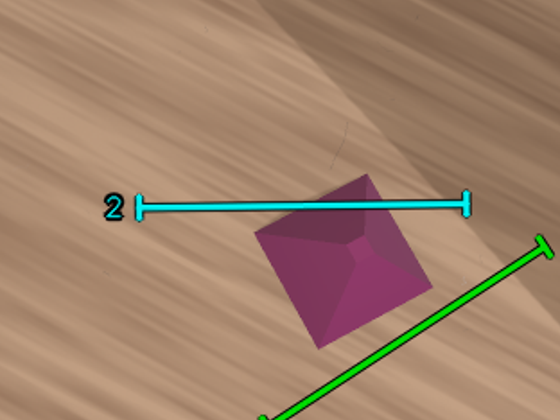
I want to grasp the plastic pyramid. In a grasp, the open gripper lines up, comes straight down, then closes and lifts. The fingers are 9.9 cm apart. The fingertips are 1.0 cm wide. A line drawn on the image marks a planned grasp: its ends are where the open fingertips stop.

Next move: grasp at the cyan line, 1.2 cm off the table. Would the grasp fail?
Yes.
